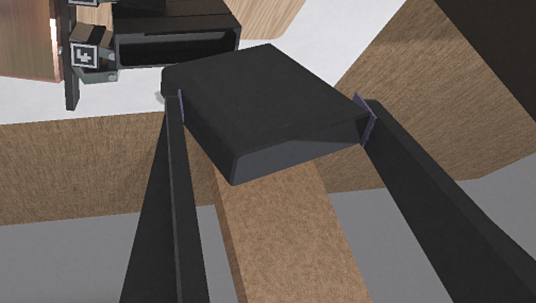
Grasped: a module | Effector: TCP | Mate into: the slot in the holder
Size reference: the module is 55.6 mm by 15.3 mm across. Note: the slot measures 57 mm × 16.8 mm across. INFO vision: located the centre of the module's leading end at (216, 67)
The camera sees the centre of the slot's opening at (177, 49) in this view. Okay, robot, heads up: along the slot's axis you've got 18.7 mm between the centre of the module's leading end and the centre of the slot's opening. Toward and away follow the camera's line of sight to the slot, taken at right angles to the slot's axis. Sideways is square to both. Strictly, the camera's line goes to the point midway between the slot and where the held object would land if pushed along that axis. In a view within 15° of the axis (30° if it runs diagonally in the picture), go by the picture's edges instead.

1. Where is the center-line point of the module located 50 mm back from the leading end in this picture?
(296, 143)

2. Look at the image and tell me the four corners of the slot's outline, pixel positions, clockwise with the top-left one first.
(118, 37), (237, 30), (232, 60), (119, 66)

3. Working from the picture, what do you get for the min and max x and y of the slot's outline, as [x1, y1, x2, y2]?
[118, 30, 237, 66]

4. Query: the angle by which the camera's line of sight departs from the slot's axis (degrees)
34 degrees

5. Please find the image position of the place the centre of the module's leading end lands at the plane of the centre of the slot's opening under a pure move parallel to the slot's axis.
(205, 46)

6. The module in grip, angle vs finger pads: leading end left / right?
left

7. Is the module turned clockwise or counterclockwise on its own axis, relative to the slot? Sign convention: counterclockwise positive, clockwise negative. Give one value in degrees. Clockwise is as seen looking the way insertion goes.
0

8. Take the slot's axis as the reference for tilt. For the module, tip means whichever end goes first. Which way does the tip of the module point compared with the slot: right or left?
Left

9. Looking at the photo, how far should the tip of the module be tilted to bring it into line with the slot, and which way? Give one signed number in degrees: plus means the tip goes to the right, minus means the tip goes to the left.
15°

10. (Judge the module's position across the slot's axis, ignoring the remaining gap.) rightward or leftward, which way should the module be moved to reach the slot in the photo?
leftward

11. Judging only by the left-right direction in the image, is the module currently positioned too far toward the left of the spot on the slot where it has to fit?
No
